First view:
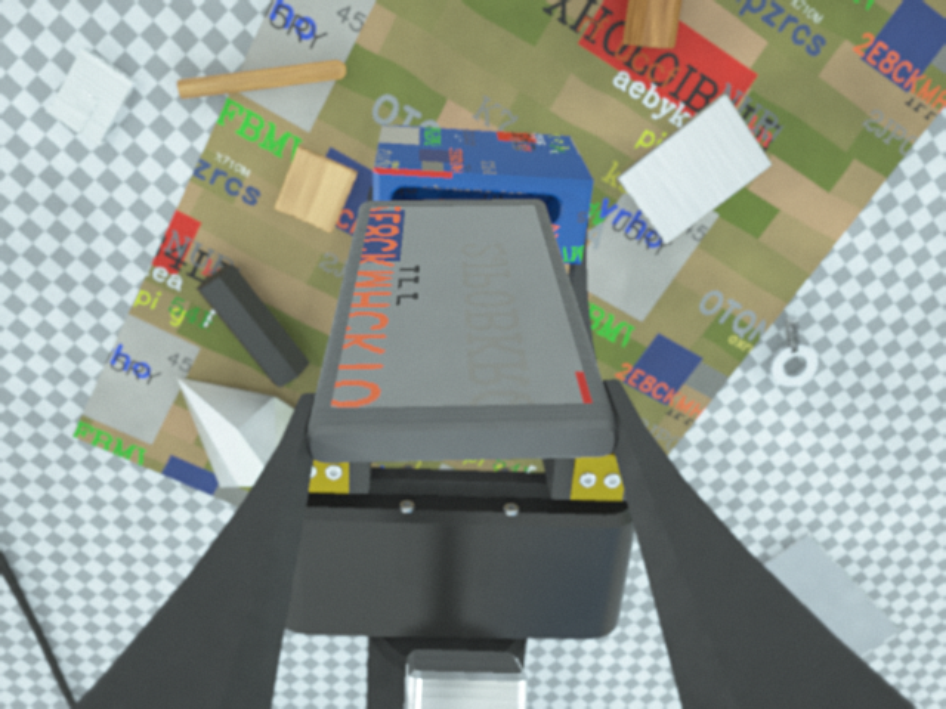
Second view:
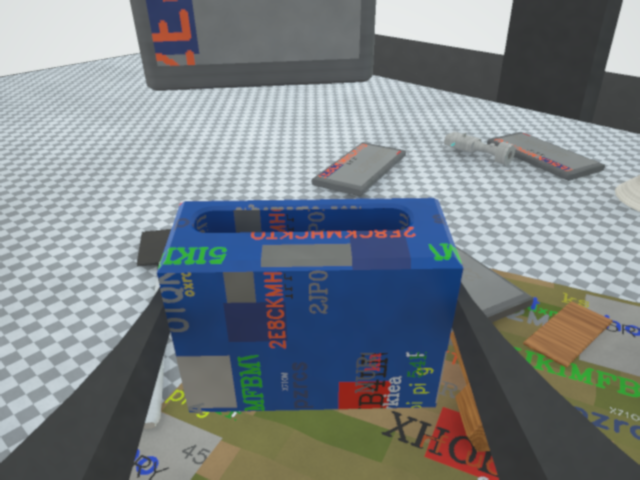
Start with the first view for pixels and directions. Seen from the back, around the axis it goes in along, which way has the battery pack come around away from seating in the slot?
Counterclockwise
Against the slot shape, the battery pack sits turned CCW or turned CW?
CCW
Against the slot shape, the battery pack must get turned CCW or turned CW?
CW
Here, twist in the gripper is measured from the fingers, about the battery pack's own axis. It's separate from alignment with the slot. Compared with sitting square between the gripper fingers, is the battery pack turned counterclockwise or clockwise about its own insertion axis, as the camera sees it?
Clockwise
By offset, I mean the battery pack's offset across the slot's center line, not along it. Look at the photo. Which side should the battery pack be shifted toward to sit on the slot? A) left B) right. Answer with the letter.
B
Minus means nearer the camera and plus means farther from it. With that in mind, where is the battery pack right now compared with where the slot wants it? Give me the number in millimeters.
-9.4 mm
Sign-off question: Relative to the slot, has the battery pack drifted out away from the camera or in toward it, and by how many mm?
In toward the camera, 9.4 mm
